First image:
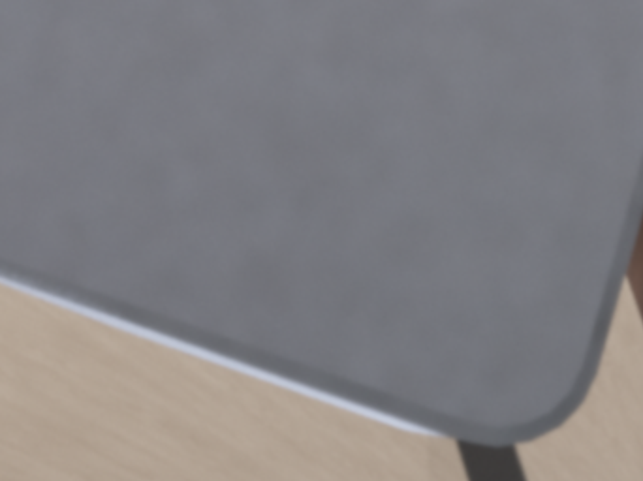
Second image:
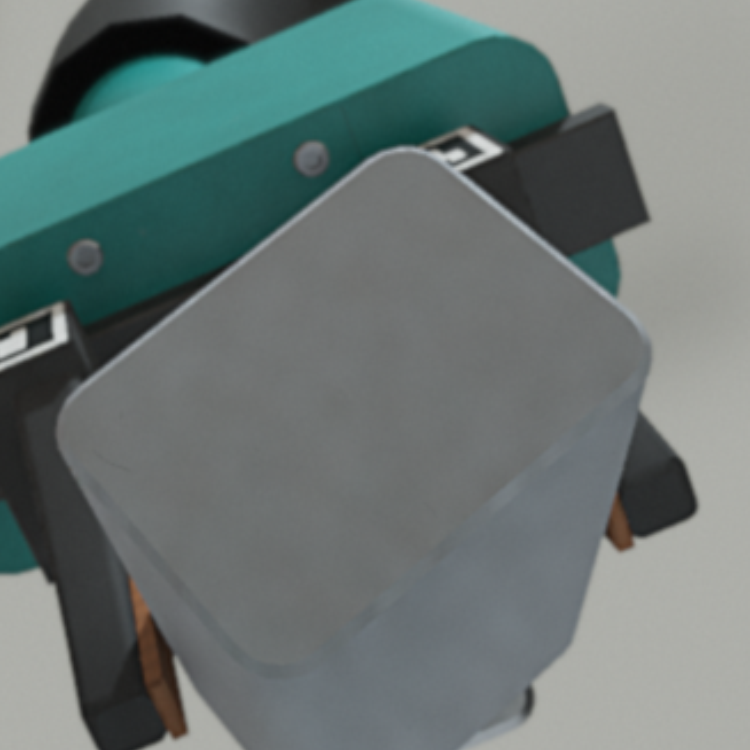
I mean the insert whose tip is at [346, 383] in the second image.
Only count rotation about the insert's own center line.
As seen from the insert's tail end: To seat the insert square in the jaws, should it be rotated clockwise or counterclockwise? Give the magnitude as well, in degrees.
19° counterclockwise

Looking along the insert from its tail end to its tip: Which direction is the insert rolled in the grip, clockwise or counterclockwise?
Clockwise

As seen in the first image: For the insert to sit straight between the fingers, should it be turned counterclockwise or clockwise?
Counterclockwise

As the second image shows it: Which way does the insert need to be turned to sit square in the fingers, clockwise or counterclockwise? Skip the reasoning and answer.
Clockwise
